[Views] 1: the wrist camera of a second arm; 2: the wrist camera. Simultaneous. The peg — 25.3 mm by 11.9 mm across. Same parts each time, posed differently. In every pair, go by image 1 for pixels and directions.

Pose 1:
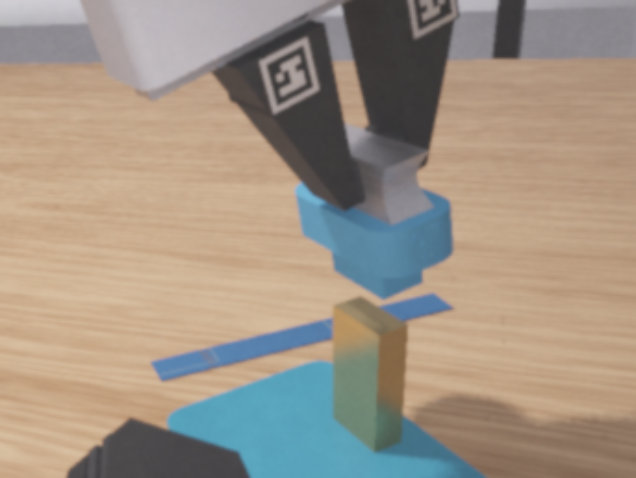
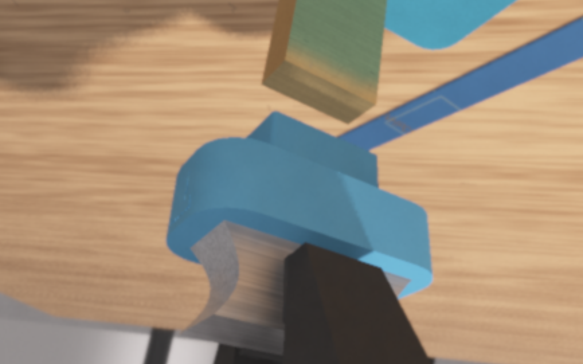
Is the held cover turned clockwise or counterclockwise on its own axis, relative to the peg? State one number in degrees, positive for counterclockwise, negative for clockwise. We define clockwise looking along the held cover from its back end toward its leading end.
-3

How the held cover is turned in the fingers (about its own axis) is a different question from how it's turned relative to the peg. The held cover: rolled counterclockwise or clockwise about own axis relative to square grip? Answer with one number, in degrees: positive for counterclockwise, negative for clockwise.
-1

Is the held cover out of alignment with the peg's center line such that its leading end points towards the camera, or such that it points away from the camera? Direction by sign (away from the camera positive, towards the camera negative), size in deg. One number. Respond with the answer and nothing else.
3

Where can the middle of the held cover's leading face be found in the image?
(377, 276)

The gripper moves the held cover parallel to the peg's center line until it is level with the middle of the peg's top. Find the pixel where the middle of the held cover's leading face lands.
(375, 309)

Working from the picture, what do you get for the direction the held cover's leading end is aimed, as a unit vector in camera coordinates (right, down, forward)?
[0.24, 0.83, 0.50]

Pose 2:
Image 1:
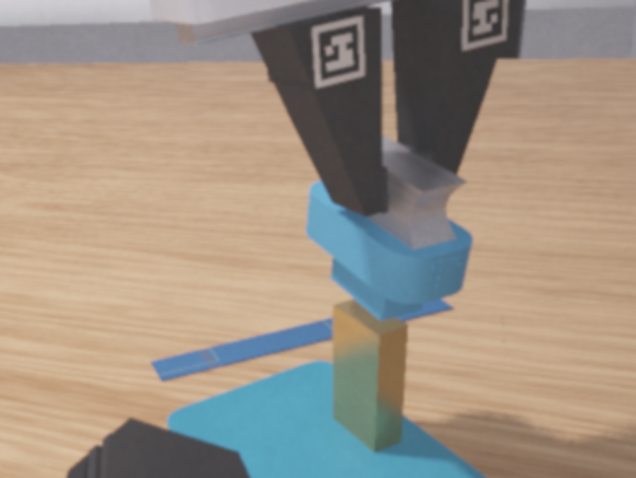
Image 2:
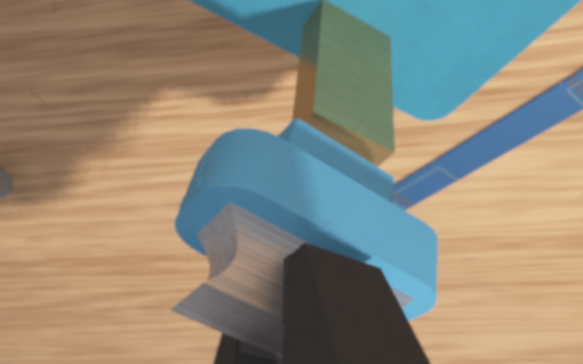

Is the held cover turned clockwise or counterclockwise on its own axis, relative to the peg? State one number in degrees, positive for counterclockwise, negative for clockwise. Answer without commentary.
-2

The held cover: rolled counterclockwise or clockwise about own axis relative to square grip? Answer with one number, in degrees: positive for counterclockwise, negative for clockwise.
-1

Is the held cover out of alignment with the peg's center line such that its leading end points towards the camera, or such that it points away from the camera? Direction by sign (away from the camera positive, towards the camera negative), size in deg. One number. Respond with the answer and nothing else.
3

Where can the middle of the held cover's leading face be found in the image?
(374, 293)

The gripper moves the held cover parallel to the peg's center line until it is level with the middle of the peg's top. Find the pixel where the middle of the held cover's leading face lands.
(373, 323)

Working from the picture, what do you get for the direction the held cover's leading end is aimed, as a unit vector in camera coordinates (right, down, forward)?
[0.03, 0.82, 0.57]

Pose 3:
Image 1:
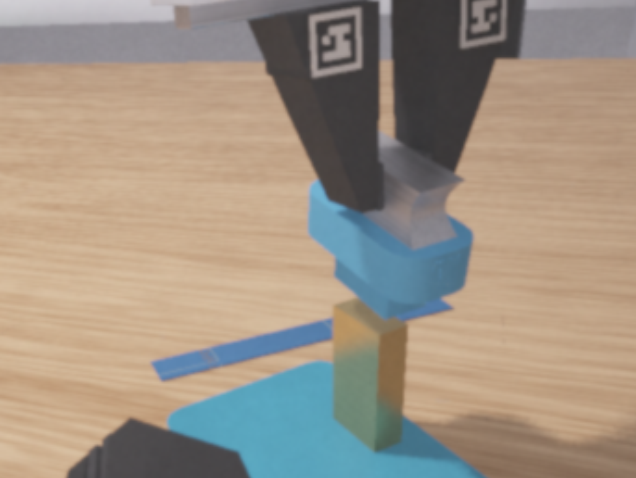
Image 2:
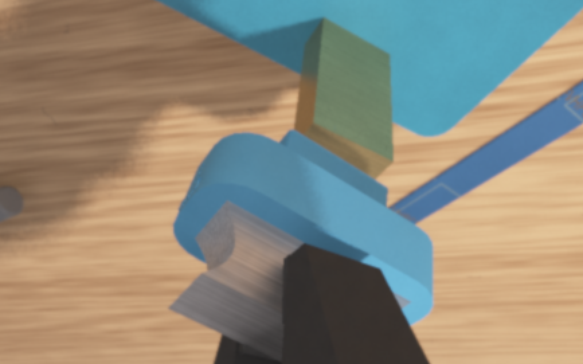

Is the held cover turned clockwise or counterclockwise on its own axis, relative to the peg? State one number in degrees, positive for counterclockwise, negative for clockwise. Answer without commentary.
-3

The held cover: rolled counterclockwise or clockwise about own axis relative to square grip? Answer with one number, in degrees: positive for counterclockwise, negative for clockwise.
0

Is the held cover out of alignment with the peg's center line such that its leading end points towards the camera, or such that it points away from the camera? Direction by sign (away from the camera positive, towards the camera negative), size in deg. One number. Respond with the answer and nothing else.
6

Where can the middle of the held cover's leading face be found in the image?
(378, 290)

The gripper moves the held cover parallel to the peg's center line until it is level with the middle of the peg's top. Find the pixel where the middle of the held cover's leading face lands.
(377, 323)

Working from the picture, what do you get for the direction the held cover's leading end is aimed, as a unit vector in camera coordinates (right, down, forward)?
[0.07, 0.80, 0.59]
